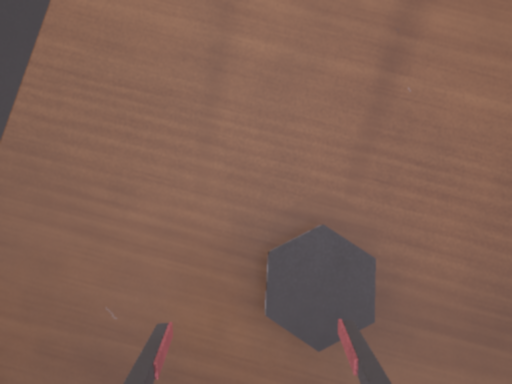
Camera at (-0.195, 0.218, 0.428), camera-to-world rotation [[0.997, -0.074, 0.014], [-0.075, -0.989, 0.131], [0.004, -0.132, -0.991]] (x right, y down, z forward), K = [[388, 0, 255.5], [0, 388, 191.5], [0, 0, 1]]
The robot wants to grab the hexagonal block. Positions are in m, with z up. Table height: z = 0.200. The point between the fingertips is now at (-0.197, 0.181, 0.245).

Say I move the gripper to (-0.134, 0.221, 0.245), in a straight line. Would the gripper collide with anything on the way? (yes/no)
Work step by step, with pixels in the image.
Path of the gripper's tip: (255, 327) to (382, 227)
Height above the table: 0.045 m to 0.045 m
Nothing is in the way.
Answer: no

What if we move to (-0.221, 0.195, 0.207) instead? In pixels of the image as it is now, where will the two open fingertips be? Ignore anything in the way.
(143, 290) and (278, 287)

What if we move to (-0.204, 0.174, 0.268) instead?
(144, 358) and (334, 355)
